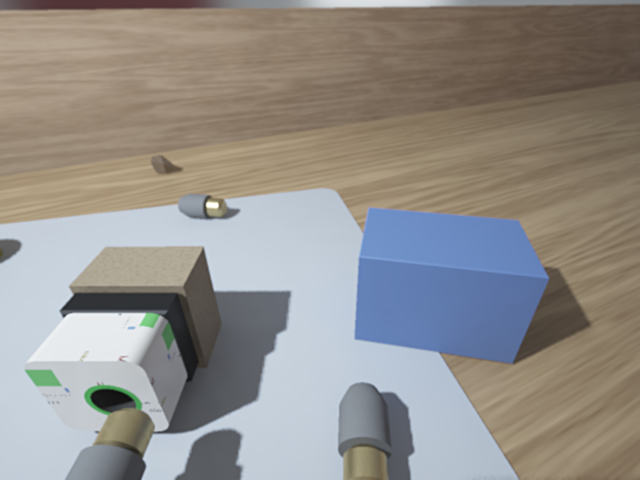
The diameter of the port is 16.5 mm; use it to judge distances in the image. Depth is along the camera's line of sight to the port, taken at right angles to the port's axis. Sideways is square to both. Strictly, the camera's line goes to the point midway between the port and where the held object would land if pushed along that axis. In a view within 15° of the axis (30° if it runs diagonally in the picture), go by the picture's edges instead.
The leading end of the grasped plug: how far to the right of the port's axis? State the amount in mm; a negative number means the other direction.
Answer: +8.8

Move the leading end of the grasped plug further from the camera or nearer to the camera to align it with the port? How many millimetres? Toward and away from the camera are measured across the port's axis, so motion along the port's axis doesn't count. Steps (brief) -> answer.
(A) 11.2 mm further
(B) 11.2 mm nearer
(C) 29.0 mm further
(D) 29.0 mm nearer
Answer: Tip at (134, 417), port at (113, 401)
Gap along the axis ≈ 8.6 mm
Pushed straight in, it lands at (145, 393)
Its miss has a component of 17.2 px nearer to the camera
Scale that way ≈ 1.54 px/mm
Offset = 17.2 / 1.54 = 11.2 mm
Final answer: A

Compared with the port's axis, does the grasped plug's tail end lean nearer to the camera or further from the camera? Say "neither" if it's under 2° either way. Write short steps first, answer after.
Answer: If it were straight, the grasped plug would be seen about 64° from end-on
It's seen about 64° from end-on
Its tail end leans 64 - 64 = 0°
Final answer: neither

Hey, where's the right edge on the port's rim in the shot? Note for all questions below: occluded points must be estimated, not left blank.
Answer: (135, 408)

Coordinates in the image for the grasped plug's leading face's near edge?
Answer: (138, 409)

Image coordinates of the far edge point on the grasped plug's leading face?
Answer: (130, 424)

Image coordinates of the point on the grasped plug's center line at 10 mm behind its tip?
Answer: (119, 448)

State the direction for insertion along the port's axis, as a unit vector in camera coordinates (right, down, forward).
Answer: [0.01, -0.54, 0.84]
